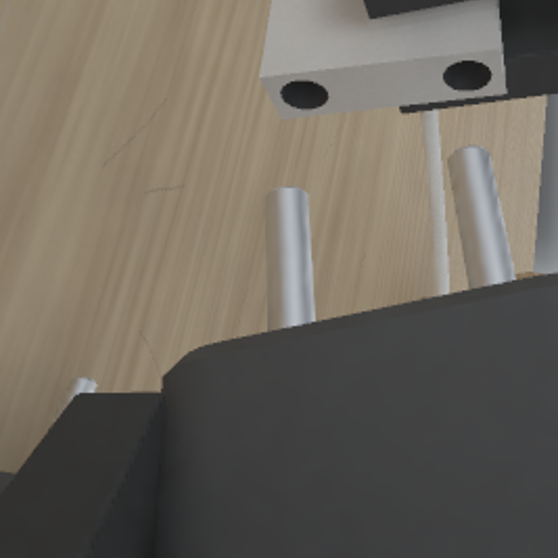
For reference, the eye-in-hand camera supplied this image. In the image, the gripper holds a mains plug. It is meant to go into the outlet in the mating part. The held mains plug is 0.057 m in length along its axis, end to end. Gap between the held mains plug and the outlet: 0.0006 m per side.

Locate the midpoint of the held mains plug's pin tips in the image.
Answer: (376, 173)

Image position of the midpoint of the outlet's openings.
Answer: (385, 85)

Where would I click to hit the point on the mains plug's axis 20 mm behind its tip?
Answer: (399, 377)

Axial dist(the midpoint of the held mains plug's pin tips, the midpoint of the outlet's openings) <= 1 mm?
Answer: no

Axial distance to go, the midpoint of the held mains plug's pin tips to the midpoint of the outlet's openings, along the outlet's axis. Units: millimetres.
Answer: 13.2 mm

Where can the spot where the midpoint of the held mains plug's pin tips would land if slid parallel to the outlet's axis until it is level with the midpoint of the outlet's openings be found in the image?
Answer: (380, 72)

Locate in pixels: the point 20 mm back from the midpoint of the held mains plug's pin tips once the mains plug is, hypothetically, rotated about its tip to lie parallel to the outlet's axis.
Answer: (368, 373)

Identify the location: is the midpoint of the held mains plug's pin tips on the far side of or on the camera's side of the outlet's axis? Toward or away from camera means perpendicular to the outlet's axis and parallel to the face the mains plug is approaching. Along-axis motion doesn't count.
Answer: camera's side

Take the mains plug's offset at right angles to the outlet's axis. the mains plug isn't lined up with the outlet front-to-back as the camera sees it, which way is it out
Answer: forward, toward the camera

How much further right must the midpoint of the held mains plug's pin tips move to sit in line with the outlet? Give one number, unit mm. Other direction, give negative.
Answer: 0.6

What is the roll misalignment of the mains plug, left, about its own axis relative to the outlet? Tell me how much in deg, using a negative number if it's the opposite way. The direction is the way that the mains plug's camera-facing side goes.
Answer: 1

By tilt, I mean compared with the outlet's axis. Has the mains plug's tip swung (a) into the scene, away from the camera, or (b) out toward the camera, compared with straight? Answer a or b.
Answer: b

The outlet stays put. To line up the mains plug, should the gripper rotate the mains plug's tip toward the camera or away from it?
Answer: Rotate the tip 5° away from the camera.

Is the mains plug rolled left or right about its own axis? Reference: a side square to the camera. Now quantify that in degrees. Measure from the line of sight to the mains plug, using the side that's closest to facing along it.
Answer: 11° left
